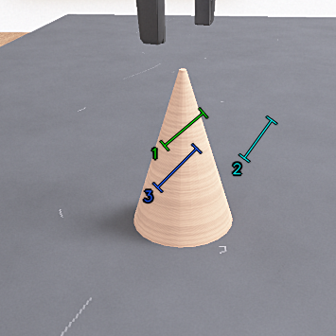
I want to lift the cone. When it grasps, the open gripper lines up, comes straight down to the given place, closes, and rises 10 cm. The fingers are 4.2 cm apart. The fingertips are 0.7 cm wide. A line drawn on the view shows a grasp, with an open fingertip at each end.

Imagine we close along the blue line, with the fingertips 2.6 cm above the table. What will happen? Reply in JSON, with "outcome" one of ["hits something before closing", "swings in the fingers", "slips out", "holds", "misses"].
{"outcome": "holds"}
